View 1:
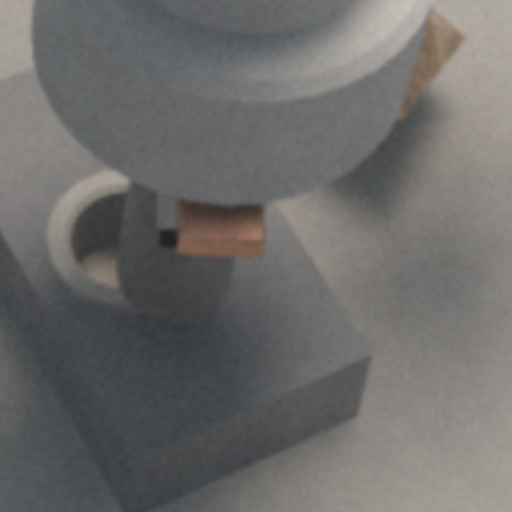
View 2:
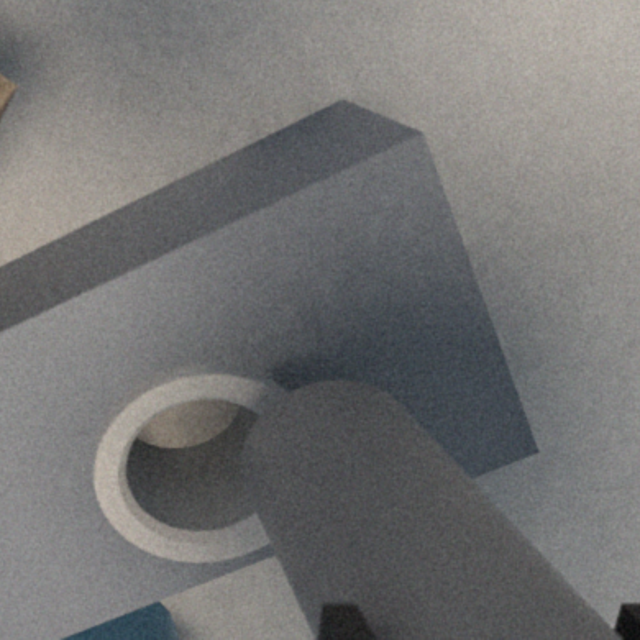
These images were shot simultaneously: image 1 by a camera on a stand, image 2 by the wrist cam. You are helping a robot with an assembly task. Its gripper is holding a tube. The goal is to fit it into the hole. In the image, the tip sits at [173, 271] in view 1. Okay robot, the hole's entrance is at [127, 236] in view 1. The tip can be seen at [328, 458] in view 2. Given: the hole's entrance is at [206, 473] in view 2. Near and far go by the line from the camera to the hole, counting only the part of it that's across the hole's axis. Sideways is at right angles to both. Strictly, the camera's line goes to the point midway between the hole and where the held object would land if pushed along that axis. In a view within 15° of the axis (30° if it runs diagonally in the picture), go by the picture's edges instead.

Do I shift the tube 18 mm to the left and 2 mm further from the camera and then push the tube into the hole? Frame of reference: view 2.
Yes. It's already straight, so go ahead.
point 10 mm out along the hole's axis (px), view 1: [128, 213]
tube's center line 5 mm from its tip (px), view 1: [175, 260]
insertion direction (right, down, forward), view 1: [-0.06, 0.50, 0.87]
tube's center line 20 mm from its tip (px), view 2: [392, 553]
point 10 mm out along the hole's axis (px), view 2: [220, 514]
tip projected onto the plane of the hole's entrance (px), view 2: [305, 420]
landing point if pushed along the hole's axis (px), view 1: [171, 294]

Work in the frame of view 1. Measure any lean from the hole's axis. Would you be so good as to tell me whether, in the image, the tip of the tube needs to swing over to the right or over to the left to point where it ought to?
It needs to swing 2° over to the right.

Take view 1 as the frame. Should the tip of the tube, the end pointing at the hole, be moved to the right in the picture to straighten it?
Yes

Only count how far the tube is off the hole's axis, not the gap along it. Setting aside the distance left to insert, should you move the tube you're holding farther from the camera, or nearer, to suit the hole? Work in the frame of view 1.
Farther

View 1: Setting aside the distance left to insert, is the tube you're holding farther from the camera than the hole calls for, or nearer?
Nearer
